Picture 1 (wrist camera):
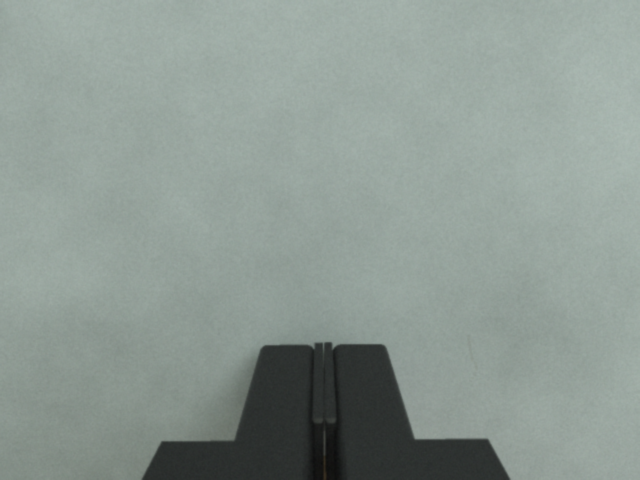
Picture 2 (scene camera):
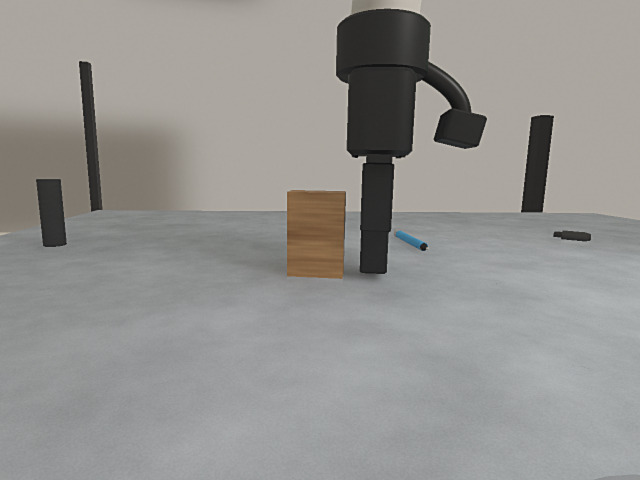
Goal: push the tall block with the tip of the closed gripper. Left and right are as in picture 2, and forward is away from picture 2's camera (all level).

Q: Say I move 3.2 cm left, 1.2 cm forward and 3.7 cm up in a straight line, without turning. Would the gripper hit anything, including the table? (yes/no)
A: yes
